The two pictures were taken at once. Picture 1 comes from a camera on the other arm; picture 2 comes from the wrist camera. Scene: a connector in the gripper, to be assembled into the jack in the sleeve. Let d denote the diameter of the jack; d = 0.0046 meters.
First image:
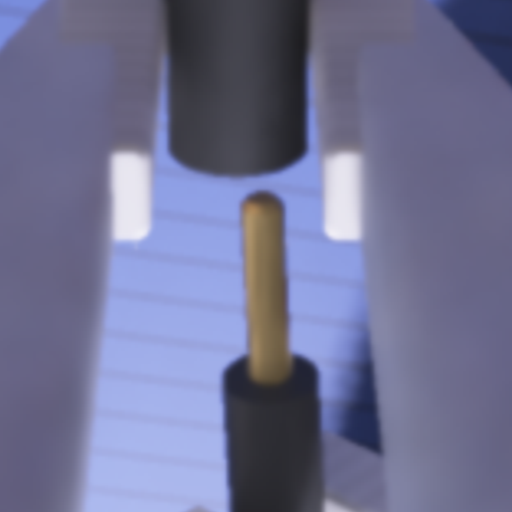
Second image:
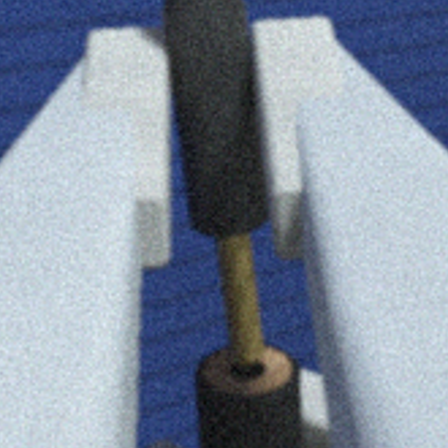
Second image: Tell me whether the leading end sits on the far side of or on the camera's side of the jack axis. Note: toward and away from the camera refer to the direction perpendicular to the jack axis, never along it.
camera's side
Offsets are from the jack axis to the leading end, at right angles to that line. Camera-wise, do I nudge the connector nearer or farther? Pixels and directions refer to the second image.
farther
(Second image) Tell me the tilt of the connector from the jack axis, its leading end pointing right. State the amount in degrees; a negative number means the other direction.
3.6
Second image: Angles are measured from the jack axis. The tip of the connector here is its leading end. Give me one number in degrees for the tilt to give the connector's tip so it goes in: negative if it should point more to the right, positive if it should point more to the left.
+3.6°
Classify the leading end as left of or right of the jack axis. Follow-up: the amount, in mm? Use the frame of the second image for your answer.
right, 0.1 mm
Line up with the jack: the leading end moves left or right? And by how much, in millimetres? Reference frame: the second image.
left, 0.1 mm
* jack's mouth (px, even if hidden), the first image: (238, 151)
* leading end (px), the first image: (261, 197)
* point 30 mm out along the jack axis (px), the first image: (239, 452)
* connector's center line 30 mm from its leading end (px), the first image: (276, 489)
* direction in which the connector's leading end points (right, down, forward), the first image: [-0.05, -0.95, -0.30]
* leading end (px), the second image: (247, 357)
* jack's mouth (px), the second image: (247, 369)
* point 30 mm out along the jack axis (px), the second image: (234, 136)
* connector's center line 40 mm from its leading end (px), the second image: (206, 33)
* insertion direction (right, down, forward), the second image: [0.05, 0.94, 0.34]
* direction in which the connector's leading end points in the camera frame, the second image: [0.12, 0.93, 0.34]
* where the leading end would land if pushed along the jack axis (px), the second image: (248, 384)
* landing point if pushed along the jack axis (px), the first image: (261, 160)
